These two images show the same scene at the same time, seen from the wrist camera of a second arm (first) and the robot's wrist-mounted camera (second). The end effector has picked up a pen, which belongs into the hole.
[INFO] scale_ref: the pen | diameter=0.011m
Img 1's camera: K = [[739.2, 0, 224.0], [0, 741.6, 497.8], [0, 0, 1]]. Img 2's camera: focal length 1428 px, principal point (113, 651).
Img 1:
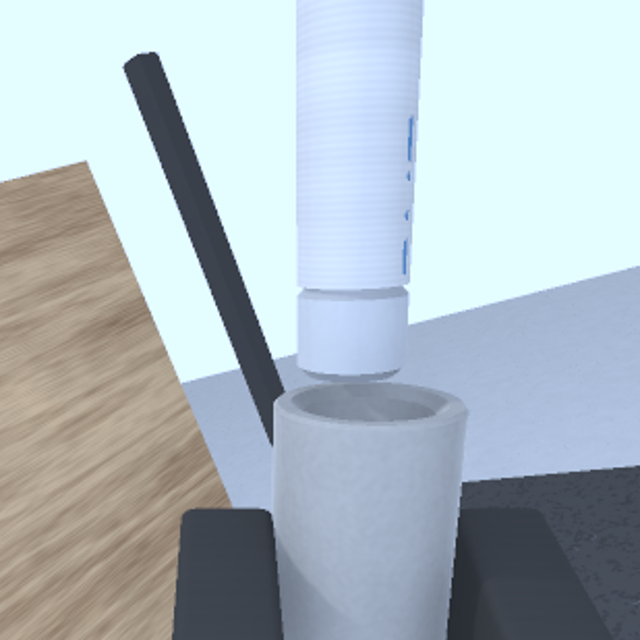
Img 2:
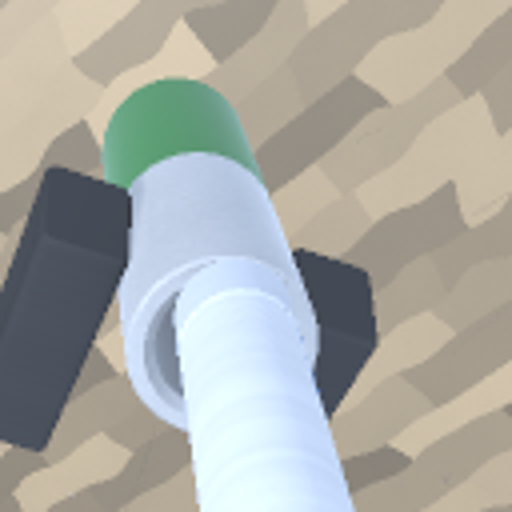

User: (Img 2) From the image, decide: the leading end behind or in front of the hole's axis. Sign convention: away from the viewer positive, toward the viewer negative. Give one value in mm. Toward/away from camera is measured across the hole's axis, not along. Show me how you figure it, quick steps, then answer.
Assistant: Img 2: leading end at (231, 311), hole at (222, 350)
Img 1: leading end at (350, 373), hole at (369, 401)
Let g be the gap along the axis, d the offset away from img 2's camera, and s the offset to the right in img 2
s ≈ 1.8 mm
In img 2 it looks -3.2 mm out along the axis: 0.43 g + 0.9 d - 0.01 s = -3.2
In img 1 it looks 2.8 mm out along the axis: 0.97 g - 0.16 d + 0.17 s = 2.8
Solving: g = 1.8 mm, d = -4.4 mm
So: -4.4
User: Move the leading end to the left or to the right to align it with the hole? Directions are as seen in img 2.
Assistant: left
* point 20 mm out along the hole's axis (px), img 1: (380, 179)
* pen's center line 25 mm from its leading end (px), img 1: (356, 99)
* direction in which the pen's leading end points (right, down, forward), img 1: [0.04, 0.93, 0.36]
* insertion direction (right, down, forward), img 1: [0.02, 0.93, 0.36]
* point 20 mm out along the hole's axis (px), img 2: (246, 449)
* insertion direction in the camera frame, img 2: [-0.04, -0.59, 0.80]
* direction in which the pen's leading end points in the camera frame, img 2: [-0.02, -0.59, 0.80]
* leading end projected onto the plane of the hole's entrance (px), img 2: (229, 304)
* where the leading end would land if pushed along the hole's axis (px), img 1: (349, 390)
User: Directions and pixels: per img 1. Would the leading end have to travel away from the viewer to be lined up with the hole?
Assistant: no
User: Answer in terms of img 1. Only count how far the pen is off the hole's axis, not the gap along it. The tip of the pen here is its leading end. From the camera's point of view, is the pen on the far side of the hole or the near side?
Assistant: The far side
